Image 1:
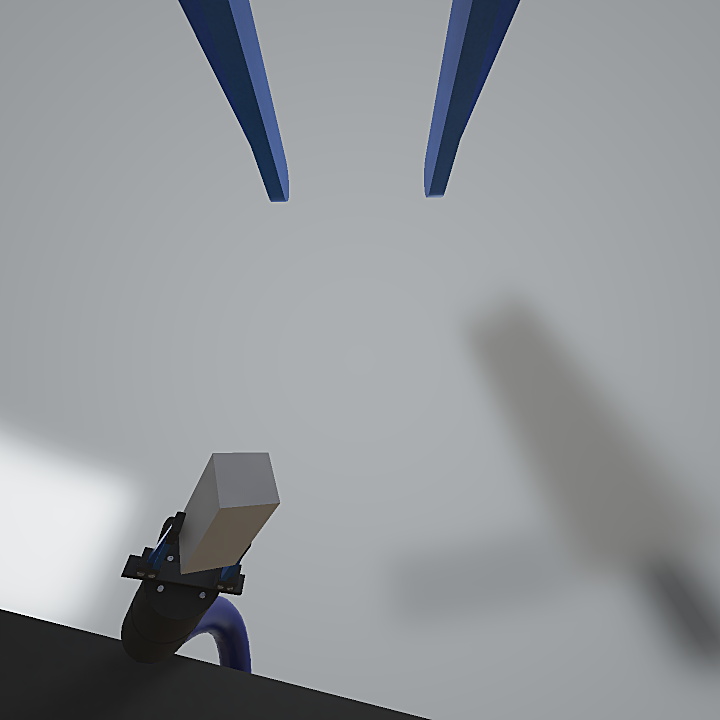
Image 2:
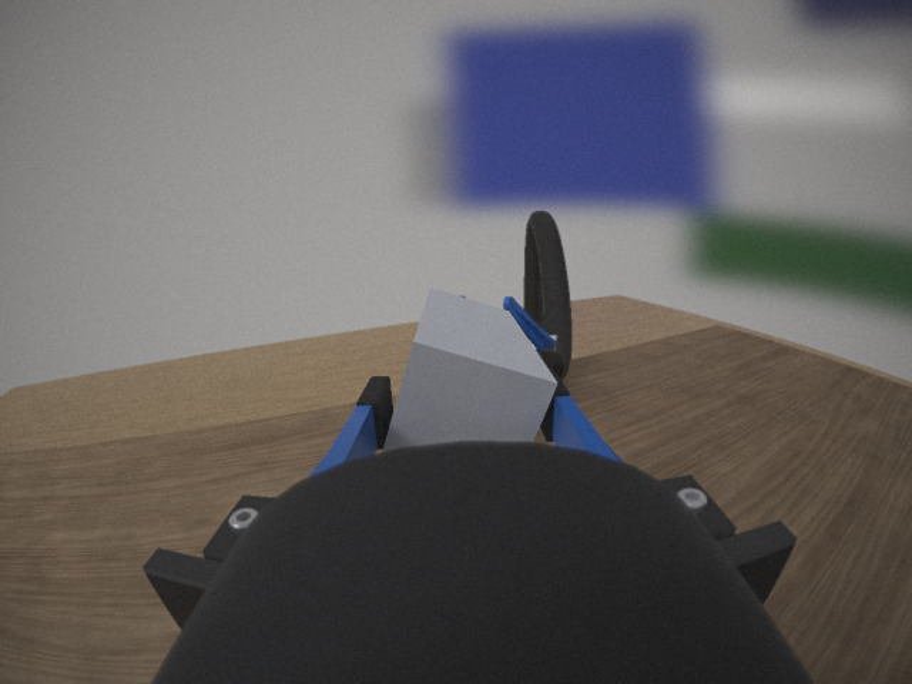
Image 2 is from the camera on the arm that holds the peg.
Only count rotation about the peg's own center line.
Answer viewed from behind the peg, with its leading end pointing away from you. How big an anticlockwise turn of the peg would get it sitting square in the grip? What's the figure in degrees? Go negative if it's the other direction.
+20
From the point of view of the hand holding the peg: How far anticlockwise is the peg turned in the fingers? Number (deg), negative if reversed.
-20
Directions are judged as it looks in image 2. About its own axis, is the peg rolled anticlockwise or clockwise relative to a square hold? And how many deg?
clockwise, 20 degrees
